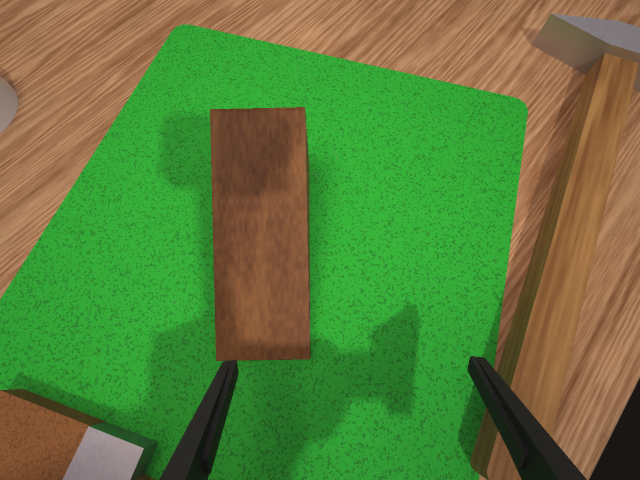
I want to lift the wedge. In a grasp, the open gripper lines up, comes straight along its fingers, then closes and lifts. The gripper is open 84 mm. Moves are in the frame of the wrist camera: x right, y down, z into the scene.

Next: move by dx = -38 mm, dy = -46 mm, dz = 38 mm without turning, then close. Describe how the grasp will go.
It's held firmly, and lifts cleanly.
